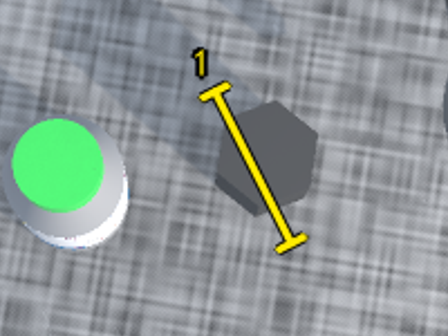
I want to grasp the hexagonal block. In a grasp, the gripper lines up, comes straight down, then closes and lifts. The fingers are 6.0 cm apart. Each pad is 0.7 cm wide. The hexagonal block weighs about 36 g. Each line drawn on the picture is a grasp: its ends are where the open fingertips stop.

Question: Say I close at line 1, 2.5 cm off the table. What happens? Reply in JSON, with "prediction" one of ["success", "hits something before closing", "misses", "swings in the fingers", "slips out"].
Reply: {"prediction": "success"}
